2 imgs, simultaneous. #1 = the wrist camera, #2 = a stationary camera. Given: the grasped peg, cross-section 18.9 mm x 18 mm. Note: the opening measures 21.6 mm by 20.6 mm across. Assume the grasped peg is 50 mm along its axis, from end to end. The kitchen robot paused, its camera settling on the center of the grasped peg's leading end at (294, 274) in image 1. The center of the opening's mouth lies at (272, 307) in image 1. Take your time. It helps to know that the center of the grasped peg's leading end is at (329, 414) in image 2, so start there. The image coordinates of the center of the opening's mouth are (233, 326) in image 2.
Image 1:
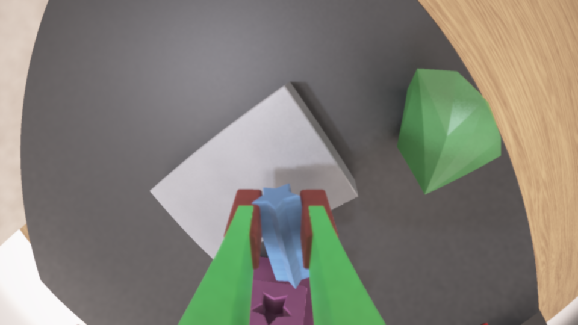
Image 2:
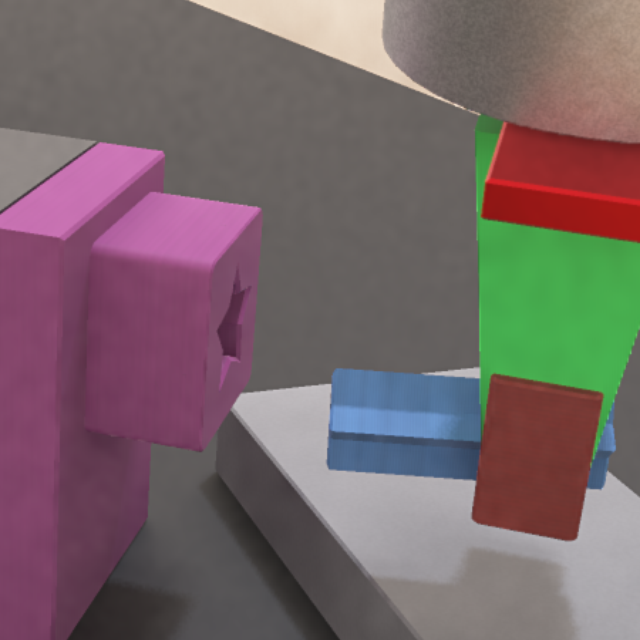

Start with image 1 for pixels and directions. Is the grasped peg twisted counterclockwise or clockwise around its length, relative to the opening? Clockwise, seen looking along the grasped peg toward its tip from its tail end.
counterclockwise
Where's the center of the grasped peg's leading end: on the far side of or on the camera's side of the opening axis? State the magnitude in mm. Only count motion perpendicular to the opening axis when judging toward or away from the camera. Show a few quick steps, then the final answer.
Image 1: tip at (294, 274), opening at (272, 307)
Image 2: tip at (329, 414), opening at (233, 326)
Let g be the gap along the axis, d the offset away from image 1's camera, and s the offset to the right in image 1
s ≈ 12.2 mm
In image 1 it looks 16.8 mm out along the axis: 0.52 g + 0.85 d - 0.07 s = 16.8
In image 2 it looks 19.7 mm out along the axis: 0.98 g + 0.12 d - 0.19 s = 19.7
Solving: g = 21.5 mm, d = 7.6 mm
Final answer: far side, 7.6 mm
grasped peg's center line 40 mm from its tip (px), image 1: (280, 214)
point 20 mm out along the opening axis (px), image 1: (270, 287)
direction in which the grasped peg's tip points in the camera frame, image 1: [0.16, 0.90, 0.41]
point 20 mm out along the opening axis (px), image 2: (337, 343)
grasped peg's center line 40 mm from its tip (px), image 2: (552, 430)
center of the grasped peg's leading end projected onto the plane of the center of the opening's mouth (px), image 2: (214, 393)
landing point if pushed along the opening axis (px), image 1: (293, 297)
